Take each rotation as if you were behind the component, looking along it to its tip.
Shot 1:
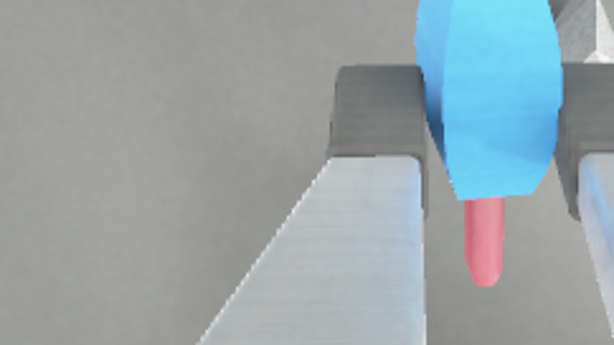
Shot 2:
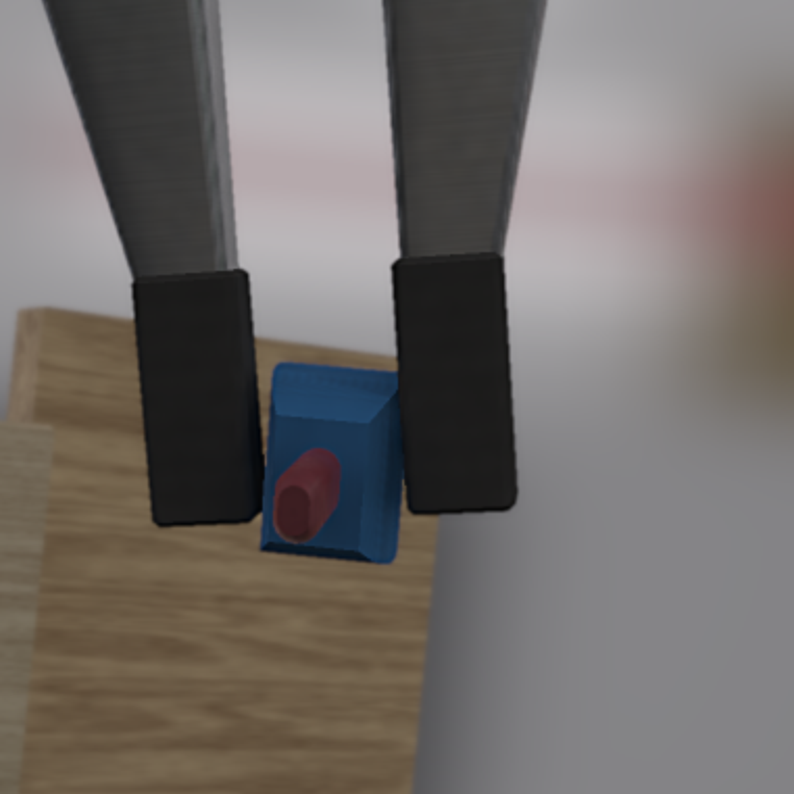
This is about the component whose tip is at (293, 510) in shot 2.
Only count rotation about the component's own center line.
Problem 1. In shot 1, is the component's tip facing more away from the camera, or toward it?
Away
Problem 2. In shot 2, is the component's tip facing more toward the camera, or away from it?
Toward
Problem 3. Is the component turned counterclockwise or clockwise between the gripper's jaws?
Counterclockwise
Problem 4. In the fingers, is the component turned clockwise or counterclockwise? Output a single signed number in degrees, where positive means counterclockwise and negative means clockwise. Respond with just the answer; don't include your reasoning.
9
